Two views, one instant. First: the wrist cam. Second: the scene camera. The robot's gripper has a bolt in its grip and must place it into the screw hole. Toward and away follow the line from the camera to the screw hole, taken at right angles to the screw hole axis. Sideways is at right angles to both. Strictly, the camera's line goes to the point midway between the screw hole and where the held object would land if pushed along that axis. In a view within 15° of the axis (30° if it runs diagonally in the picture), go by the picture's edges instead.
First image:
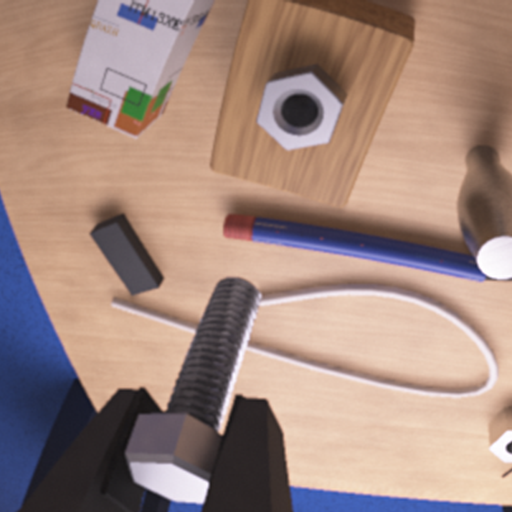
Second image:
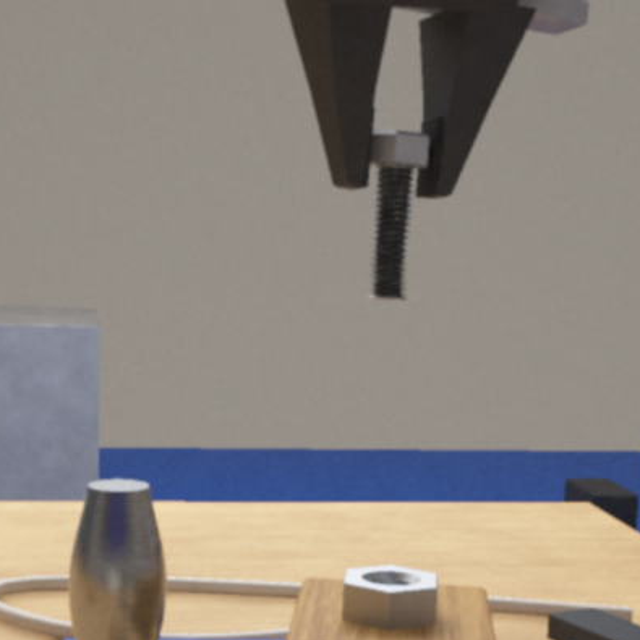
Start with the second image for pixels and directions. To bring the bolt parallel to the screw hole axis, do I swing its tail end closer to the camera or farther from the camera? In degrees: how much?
Closer, 3°
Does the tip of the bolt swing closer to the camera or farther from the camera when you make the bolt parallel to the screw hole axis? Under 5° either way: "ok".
ok
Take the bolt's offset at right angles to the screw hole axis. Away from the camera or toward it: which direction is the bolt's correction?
Toward the camera.
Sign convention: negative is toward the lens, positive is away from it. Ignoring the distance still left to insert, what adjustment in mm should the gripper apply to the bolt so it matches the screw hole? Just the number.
-10.4
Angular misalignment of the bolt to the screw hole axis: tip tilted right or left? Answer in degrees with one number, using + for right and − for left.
-1
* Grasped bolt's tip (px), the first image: (238, 293)
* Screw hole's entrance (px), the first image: (298, 112)
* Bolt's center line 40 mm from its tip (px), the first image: (174, 478)
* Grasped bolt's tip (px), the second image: (387, 299)
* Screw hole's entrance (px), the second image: (390, 578)
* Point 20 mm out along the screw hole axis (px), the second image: (394, 500)
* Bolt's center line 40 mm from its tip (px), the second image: (397, 137)
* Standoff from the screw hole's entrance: 69.4 mm
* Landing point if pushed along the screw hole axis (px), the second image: (375, 567)
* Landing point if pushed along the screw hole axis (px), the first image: (302, 146)
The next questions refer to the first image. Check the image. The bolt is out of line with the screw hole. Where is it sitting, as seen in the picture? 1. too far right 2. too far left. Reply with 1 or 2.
1
